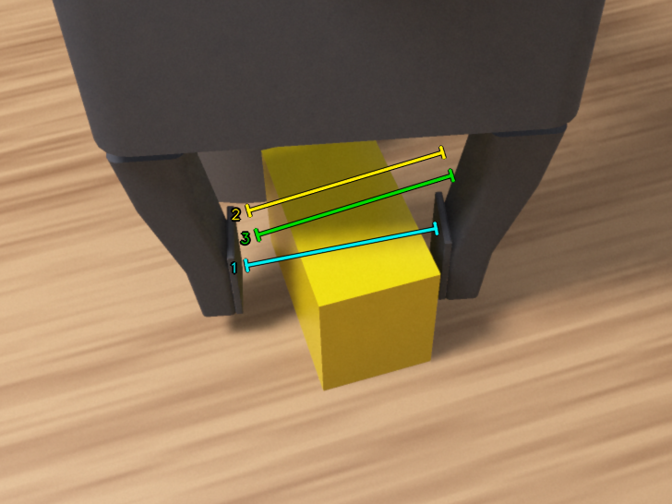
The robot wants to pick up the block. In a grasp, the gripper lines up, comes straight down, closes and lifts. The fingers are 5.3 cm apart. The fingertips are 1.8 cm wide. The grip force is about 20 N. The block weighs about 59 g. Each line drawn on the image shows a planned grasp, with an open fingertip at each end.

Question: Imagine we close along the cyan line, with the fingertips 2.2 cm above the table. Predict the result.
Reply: It's held firmly, and lifts cleanly.
